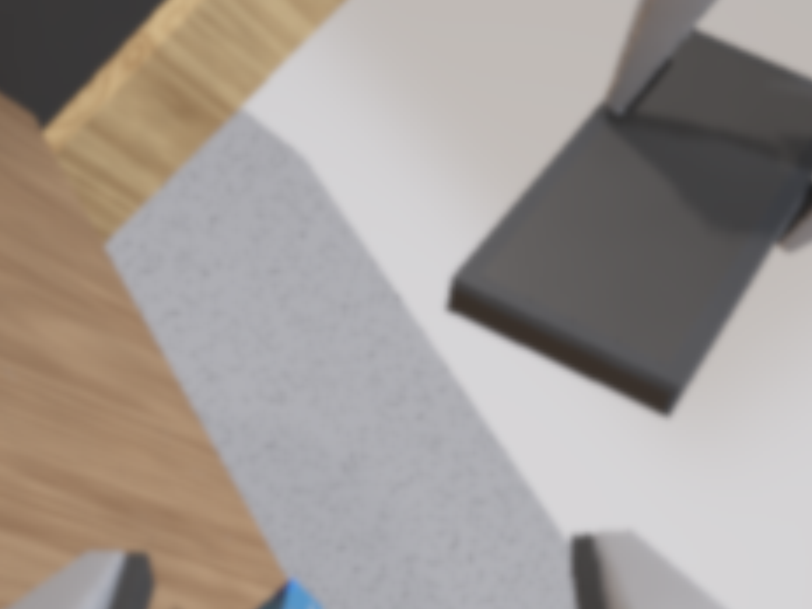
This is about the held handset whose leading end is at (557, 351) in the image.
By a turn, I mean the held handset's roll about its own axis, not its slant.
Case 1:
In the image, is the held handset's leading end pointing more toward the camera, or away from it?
Toward
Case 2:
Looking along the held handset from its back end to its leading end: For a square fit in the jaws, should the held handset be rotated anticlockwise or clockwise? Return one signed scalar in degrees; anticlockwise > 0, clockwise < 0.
25
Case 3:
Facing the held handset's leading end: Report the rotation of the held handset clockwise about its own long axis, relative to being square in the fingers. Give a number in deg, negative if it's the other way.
-25
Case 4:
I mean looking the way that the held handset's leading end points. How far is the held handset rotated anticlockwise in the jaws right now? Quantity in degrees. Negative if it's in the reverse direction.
-25
